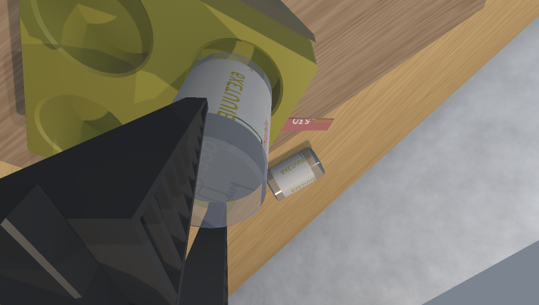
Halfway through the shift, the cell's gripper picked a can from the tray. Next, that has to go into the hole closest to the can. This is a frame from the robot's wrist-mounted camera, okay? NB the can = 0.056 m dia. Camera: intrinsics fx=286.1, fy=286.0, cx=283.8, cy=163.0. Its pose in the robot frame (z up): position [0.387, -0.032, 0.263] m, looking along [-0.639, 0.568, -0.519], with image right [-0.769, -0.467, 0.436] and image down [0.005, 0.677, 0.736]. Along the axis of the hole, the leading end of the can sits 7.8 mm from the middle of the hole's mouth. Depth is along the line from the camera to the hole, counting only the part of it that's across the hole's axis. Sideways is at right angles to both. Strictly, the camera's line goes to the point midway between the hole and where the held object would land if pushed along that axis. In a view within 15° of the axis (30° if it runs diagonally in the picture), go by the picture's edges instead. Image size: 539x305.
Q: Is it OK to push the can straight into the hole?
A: Yes. It's lined up and straight, so guide it straight in.

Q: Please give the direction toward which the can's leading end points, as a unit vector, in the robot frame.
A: [-0.49, 0.00, -0.87]

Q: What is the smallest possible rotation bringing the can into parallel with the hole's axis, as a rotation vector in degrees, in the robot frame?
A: [0, 0, 0]

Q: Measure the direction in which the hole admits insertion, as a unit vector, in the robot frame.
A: [-0.49, 0.00, -0.87]

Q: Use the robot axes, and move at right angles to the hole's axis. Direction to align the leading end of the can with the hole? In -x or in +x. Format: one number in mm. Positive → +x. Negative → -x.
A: -1.5

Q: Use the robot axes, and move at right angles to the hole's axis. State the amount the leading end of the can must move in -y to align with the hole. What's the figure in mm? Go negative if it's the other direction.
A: +0.1

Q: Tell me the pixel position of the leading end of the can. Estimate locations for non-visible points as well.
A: [230, 92]

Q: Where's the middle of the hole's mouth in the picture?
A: [234, 88]

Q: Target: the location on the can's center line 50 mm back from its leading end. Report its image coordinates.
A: [218, 134]

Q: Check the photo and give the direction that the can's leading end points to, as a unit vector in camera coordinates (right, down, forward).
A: [0.00, -0.65, 0.76]

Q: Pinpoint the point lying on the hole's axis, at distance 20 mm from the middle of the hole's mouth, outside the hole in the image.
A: [230, 102]

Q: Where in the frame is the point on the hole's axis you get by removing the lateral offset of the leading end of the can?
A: [233, 93]

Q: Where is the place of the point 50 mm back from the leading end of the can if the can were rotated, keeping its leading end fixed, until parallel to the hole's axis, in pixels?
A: [218, 134]
